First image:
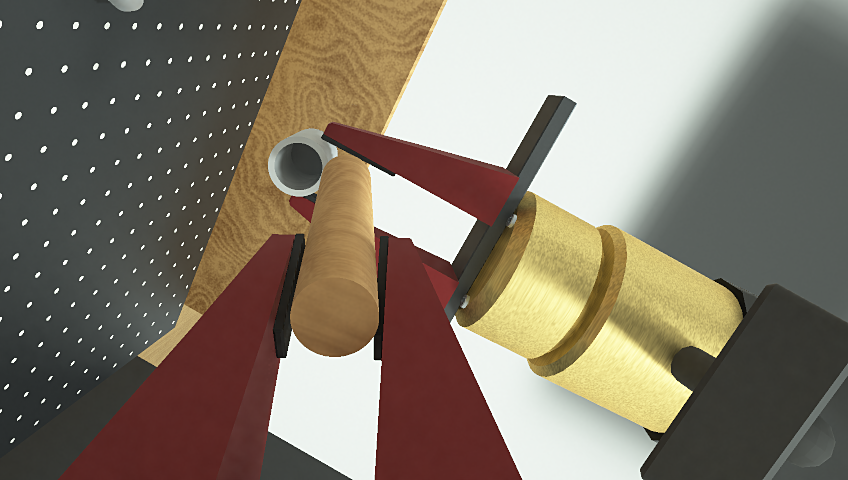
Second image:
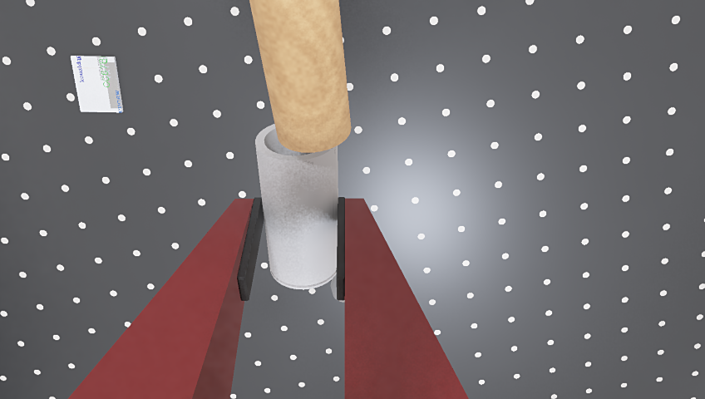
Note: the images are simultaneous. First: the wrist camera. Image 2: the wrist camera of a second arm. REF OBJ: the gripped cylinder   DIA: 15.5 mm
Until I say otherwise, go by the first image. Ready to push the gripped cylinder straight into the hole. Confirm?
Not yet. Tilt the gripped cylinder's rear end 7° toward the top of the picture, pivoting on its tip. Shift the gripped cylinder 16.3 mm to the left and 2.7 mm toward the top of the picture. Then slide it straight in.
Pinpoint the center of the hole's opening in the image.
(298, 166)
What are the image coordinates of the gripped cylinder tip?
(346, 178)
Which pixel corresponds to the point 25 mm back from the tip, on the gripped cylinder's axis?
(344, 200)
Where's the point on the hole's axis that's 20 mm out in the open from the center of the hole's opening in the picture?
(289, 174)
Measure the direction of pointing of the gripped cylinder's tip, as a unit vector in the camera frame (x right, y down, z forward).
[-0.09, -0.34, 0.94]
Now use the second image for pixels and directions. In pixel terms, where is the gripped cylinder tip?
(314, 130)
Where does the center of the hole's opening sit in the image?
(296, 138)
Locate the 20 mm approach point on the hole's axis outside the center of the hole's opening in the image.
(291, 60)
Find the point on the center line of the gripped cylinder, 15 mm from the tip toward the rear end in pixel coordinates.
(304, 65)
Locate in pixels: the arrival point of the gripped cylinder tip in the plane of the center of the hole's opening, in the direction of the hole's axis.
(316, 173)
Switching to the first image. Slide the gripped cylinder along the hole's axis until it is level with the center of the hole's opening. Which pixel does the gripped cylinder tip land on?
(348, 174)
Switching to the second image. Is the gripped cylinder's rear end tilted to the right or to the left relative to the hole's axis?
left
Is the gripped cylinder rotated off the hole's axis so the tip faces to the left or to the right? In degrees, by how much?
5° right
